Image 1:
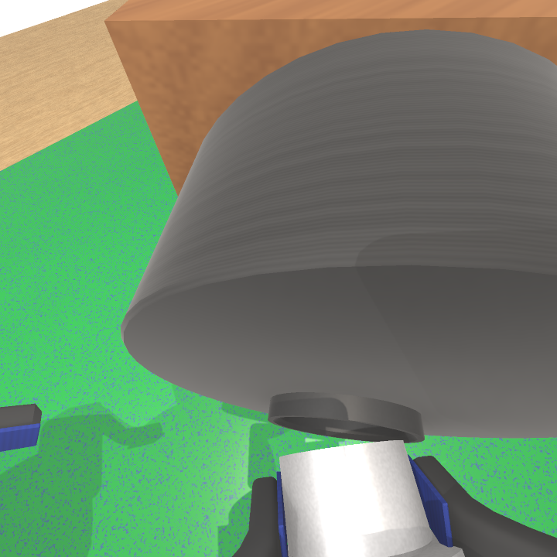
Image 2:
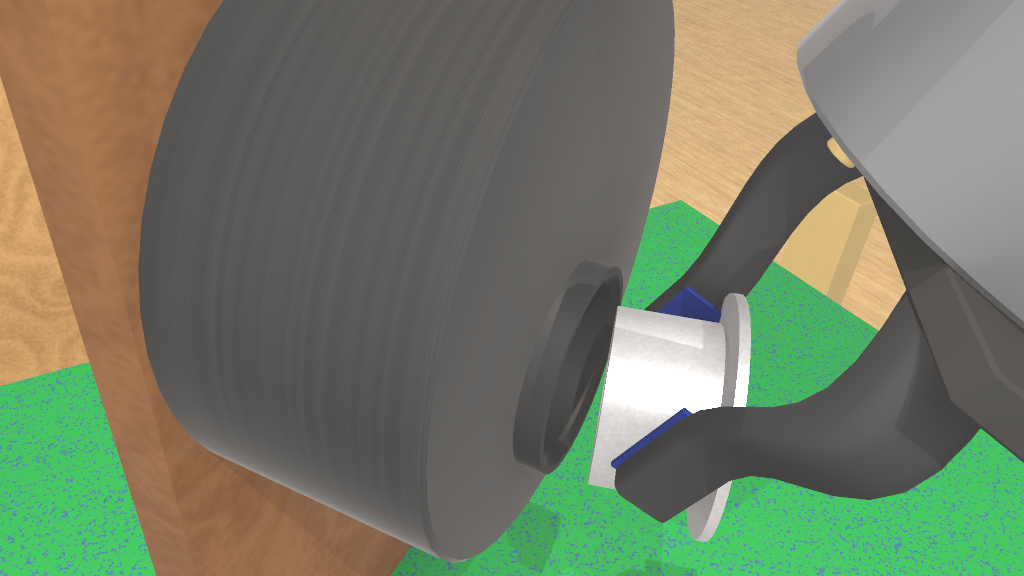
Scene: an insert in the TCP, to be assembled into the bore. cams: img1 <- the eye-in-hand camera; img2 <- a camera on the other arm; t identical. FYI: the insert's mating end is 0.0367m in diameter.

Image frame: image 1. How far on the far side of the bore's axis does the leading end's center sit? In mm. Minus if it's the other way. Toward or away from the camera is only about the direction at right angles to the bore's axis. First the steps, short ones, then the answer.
Image 1: leading end at (340, 449), bore at (341, 430)
Image 2: leading end at (602, 393), bore at (584, 370)
Let g be the gap along the axis, d the offset away from image 1's camera, and s the offset to the right in image 1
s ≈ -0.4 mm
In image 1 it looks 5.0 mm out along the axis: 0.99 g + 0.11 d = 5.0
In image 2 it looks 3.2 mm across the axis (down is positive): 0.66 d - 0.75 s = 3.2
Solving: g = 4.6 mm, d = 4.4 mm
Final answer: +4.4

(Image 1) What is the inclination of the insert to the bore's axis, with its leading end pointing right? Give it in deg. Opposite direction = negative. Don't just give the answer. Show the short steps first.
Leading end at (340, 449)
20 mm back along its center line: (357, 537)
If it were straight, that would be at (338, 537)
The difference has a component of 19.1 px right
At about 4.0 px/mm, that's 19.1 / 4.0 = 4.8 mm
Its tail end leans asin(4.8 / 20) = 14° that way, so its leading end points left
Final answer: -14
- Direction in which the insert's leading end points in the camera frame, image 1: [-0.11, -0.82, 0.56]
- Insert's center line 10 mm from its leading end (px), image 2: (651, 402)
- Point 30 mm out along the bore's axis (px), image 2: (730, 422)
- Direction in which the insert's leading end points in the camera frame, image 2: [-0.98, -0.17, 0.12]
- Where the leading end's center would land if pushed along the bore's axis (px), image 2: (582, 386)
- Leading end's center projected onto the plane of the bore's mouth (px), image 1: (340, 432)
